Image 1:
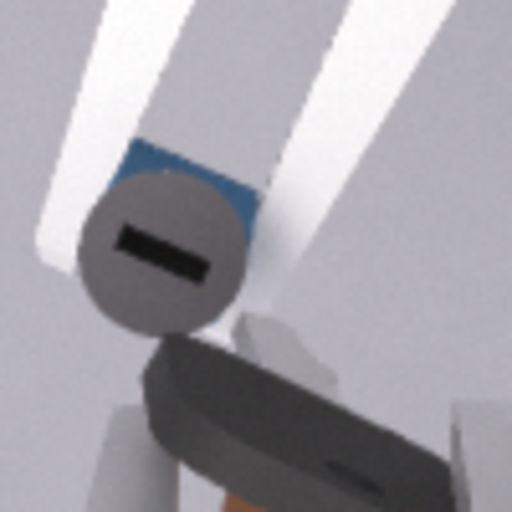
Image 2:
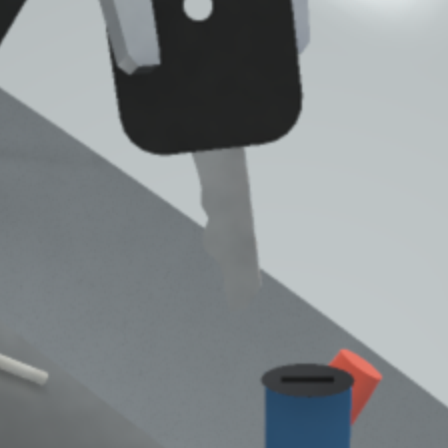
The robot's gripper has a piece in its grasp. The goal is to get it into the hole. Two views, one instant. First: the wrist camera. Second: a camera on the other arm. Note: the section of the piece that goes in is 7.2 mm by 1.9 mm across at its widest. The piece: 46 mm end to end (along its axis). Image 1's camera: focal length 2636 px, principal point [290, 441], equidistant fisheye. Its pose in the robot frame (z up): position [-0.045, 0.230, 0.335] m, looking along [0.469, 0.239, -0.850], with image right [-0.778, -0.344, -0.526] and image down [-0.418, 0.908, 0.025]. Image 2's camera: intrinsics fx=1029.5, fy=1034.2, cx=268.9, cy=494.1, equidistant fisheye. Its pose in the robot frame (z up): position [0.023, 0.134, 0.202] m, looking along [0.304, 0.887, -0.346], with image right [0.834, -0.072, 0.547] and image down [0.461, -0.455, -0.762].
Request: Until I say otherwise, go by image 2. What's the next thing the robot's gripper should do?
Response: Tilt the piece's rear end 6° to the right, pivoting on its tip. Turn it 4° anticlockwise, as seen from its rear end. Shift the piece 10 mm to the right. Then push it straight in.
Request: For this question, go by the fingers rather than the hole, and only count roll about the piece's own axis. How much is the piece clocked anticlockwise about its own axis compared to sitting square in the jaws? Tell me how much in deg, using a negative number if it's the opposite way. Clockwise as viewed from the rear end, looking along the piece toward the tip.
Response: -28
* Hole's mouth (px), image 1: [162, 254]
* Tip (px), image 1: [275, 334]
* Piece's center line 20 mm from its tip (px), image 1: [304, 405]
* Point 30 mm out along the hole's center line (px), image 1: [135, 337]
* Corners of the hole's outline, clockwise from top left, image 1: [124, 222], [212, 261], [201, 286], [112, 247]
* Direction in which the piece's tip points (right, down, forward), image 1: [-0.10, -0.27, 0.96]
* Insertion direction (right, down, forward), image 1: [0.01, -0.25, 0.97]
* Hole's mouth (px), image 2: [307, 379]
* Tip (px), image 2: [237, 308]
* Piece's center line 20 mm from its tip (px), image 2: [218, 165]
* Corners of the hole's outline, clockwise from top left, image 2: [281, 377], [333, 377], [334, 382], [281, 382]
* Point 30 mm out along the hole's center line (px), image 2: [310, 167]
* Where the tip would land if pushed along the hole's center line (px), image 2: [238, 379]
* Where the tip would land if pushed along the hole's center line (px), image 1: [278, 305]
